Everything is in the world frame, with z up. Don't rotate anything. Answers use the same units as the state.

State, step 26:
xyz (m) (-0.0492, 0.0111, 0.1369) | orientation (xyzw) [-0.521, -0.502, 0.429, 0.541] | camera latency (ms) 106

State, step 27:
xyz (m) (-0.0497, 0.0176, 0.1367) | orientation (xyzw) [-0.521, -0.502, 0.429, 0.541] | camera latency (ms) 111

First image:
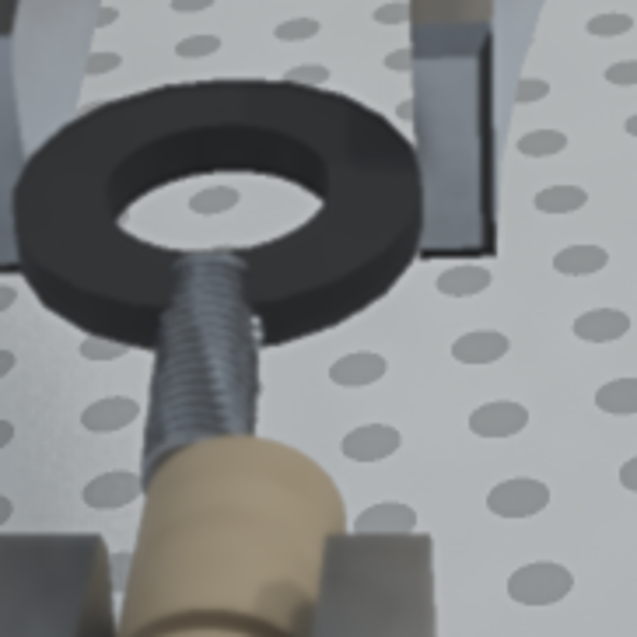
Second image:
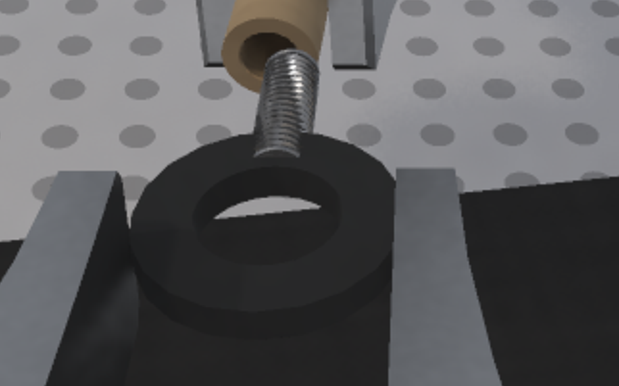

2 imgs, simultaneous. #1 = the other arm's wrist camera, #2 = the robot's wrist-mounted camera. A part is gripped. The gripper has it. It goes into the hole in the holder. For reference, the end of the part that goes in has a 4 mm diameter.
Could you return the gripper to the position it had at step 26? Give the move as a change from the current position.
(0.0005, -0.0065, 0.0002)
